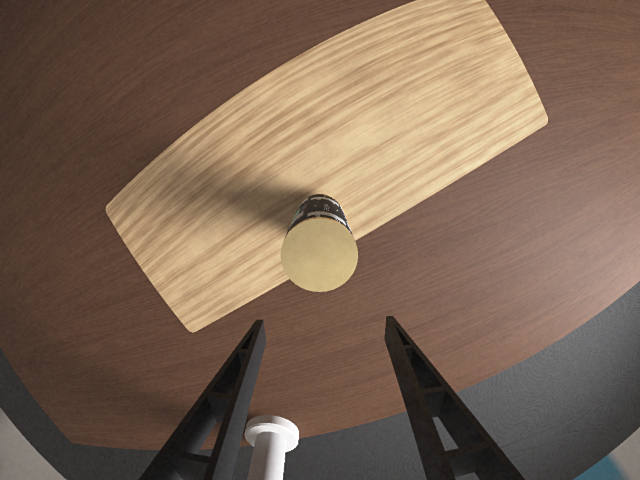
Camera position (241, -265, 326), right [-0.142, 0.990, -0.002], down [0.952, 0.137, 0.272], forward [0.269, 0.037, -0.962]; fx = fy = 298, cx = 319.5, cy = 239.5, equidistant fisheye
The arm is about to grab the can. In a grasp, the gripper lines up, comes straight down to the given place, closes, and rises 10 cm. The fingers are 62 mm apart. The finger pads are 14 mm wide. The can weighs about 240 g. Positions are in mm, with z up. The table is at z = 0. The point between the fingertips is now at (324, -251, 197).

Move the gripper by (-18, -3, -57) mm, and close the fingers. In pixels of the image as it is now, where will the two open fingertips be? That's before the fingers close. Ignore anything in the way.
(276, 260) and (369, 258)

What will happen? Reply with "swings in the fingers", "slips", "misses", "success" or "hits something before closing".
misses

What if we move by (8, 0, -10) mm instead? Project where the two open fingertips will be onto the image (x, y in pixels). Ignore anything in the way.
(267, 333) and (378, 330)

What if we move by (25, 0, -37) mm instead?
(271, 331) and (365, 329)
